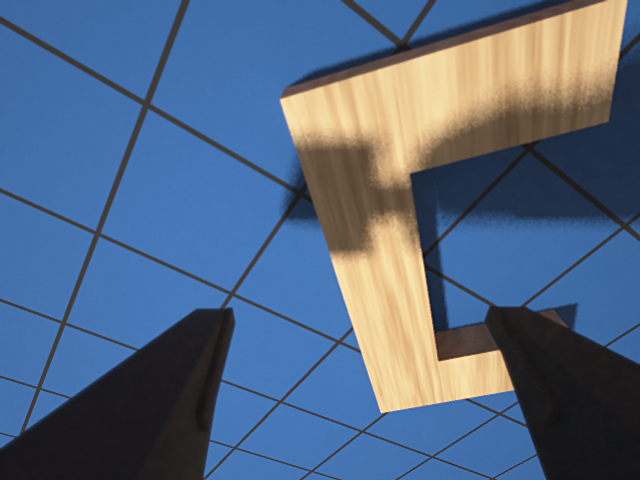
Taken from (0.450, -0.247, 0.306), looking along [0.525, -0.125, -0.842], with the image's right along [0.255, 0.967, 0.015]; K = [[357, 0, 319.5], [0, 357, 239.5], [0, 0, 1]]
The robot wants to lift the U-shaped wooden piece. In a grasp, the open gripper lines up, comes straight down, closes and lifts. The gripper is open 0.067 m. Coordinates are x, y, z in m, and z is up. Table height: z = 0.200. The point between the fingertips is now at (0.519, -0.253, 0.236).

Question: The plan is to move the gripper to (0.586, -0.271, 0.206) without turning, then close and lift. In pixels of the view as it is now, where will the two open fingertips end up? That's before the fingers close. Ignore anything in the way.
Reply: (266, 381) and (417, 380)

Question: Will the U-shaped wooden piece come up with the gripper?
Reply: No.
